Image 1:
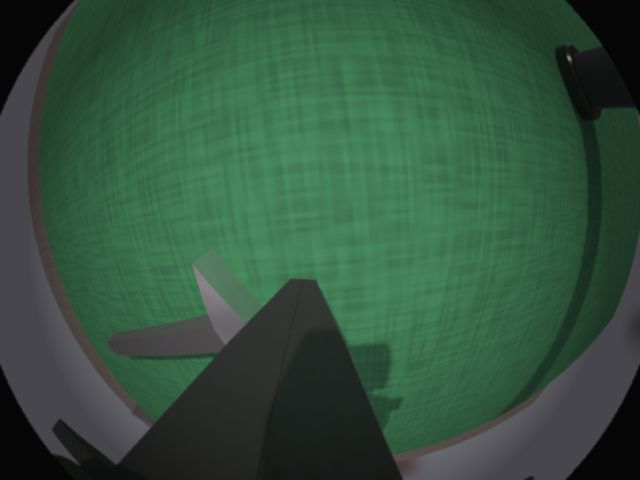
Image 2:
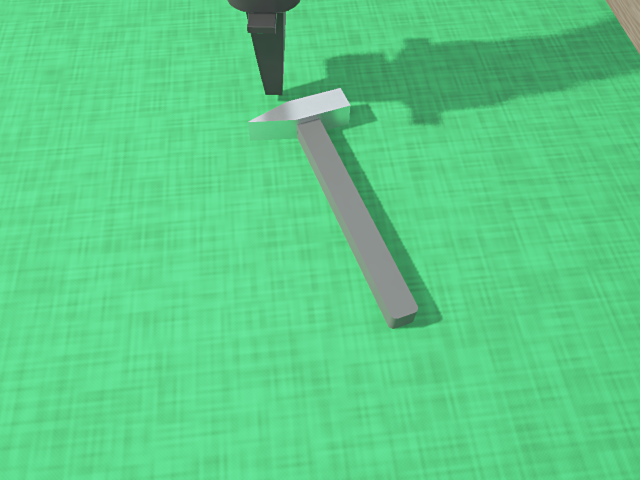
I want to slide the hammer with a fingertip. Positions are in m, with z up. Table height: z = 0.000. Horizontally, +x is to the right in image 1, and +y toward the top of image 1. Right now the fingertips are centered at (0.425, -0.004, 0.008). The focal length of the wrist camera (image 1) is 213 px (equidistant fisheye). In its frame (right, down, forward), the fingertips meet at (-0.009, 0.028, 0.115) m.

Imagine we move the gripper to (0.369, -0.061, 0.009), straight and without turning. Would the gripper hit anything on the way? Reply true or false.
true

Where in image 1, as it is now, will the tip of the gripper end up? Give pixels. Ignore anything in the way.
(230, 352)

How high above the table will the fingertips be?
0.009 m

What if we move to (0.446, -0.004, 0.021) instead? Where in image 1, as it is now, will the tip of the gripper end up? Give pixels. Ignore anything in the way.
(341, 304)
